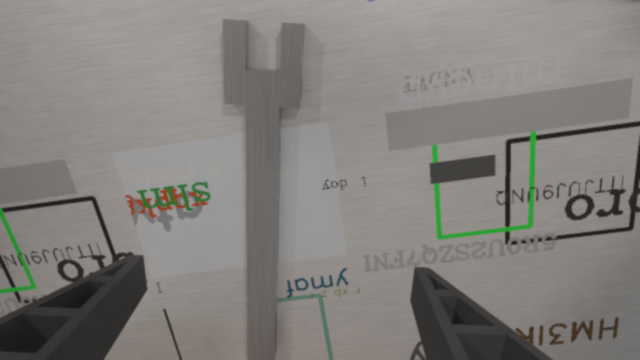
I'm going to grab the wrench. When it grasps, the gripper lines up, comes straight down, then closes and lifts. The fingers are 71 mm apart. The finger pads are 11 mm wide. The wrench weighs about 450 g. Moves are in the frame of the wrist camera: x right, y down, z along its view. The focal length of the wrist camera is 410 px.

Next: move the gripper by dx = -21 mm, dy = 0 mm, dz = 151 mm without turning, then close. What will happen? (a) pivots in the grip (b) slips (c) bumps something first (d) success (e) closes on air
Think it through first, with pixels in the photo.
Open fingertips: (213, 218) and (325, 222)
Their height above the table: 4 mm
Way in: clear.
The fingers overlap it by 7 mm from their tips.
Width at the pads: 19 mm
Once gripped, the pads press on it head-on.
Weight: about 450 g
Center of mass: (263, 202), 13 mm horizontally from the middle of where it's gripped
The pads can hold that.
Answer: d
